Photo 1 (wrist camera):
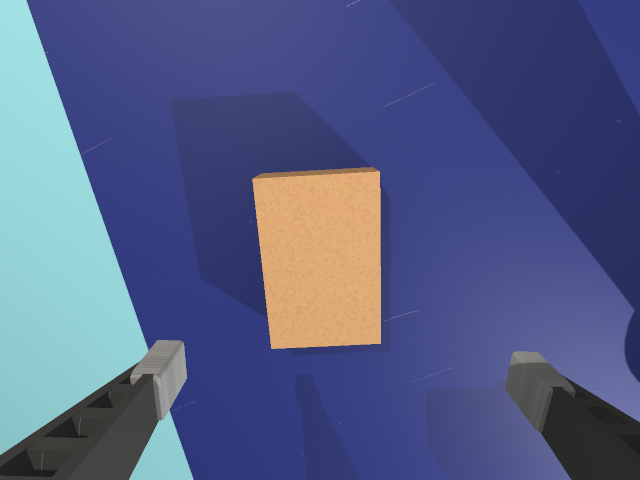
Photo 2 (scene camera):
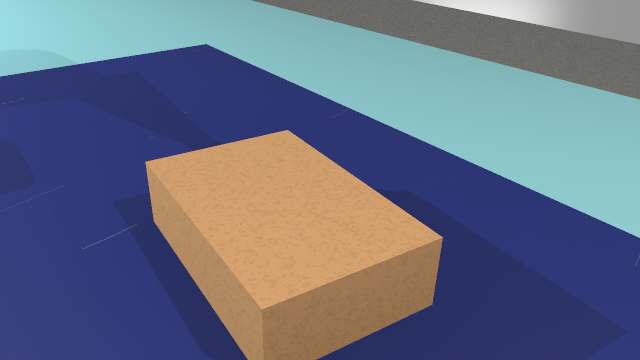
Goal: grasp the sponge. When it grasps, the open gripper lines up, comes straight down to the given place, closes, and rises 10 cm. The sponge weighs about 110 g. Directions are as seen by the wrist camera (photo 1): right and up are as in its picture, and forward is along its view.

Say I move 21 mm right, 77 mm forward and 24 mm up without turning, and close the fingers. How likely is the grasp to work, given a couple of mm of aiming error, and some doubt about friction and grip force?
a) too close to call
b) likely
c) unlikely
c
